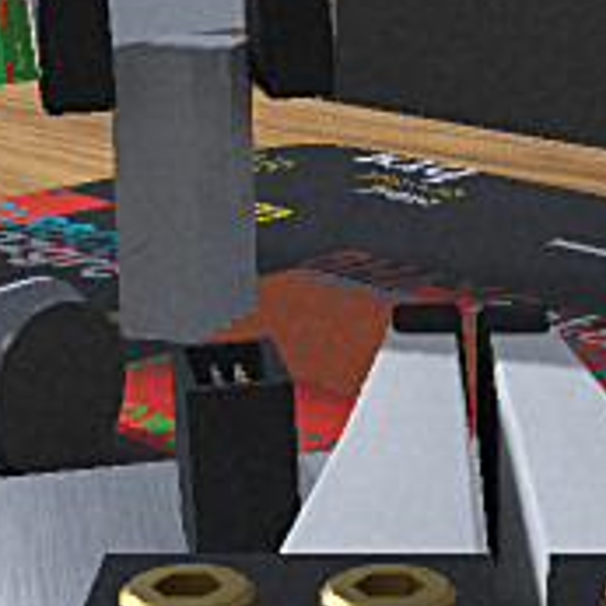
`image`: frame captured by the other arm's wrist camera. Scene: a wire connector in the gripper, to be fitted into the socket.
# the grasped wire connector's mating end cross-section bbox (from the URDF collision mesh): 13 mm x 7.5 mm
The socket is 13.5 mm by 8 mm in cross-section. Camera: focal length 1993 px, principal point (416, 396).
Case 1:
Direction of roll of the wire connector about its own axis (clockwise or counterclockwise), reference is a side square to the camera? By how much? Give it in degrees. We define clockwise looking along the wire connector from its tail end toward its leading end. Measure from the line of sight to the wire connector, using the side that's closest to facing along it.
clockwise, 24 deg
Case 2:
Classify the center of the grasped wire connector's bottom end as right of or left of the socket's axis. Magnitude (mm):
left, 3 mm
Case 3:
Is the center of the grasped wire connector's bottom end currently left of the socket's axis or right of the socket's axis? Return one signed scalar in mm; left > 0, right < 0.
3
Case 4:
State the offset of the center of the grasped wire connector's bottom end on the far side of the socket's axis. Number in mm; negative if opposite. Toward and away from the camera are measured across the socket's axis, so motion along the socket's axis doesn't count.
-21
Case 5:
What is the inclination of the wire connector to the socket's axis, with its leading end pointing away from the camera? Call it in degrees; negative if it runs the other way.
-2
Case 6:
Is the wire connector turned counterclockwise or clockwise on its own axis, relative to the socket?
clockwise
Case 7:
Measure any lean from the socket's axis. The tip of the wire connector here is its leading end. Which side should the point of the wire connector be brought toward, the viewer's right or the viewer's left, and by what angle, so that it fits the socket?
The viewer's right, 2°
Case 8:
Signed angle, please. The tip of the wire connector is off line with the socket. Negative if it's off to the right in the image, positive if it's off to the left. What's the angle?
2°
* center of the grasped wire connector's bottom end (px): (191, 323)
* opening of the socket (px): (229, 362)
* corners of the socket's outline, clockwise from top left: (182, 347), (259, 340), (279, 378), (197, 386)
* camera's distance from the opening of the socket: 20.2 cm
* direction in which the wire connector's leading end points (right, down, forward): [0.00, 0.96, 0.28]
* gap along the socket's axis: 10 mm
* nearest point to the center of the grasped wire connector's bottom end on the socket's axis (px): (223, 263)
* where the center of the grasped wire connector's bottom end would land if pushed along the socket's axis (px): (198, 432)
